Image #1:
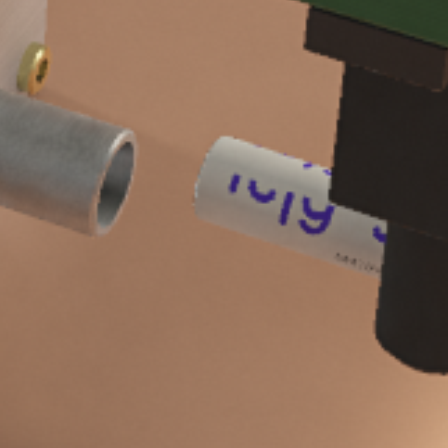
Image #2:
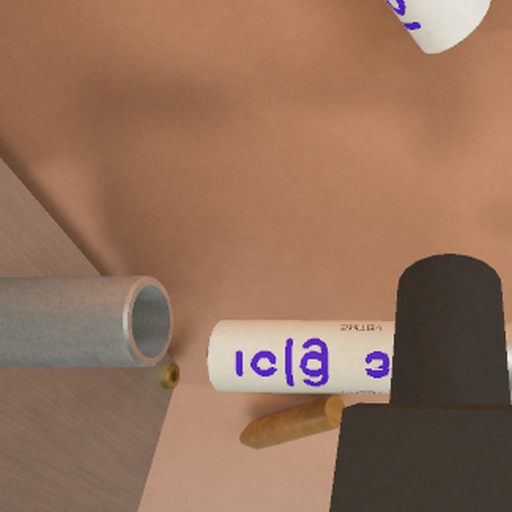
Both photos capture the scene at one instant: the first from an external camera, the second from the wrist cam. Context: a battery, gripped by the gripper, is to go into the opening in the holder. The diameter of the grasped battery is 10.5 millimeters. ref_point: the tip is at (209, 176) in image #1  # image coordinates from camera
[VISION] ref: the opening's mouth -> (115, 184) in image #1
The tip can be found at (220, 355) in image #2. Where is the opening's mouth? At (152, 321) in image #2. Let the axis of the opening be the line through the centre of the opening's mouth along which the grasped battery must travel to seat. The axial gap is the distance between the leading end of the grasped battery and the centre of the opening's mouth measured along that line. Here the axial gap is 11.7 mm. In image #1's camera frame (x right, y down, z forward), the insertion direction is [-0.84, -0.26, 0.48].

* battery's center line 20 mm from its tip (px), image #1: (369, 229)
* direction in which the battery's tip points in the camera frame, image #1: [-0.83, -0.26, 0.49]
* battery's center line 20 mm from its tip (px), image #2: (358, 356)
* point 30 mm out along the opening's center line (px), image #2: (349, 320)
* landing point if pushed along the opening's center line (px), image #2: (140, 356)
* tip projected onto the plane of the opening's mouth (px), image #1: (118, 146)

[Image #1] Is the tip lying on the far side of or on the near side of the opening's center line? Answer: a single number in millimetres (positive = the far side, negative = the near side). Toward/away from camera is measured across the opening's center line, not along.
-3.9

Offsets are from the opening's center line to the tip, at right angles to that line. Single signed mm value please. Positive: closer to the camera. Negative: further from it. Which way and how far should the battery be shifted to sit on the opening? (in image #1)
-3.9

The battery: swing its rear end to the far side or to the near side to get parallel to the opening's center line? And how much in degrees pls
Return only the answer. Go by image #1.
far side, 1°

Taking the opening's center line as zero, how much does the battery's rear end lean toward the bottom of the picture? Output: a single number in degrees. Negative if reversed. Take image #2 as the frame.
1
